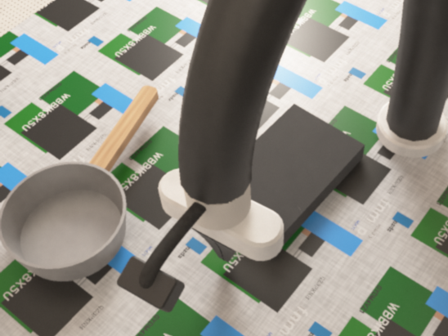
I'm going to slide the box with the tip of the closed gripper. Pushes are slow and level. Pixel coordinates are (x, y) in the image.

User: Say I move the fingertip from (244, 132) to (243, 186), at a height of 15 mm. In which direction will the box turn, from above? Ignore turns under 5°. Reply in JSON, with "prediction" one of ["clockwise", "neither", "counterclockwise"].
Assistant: {"prediction": "counterclockwise"}
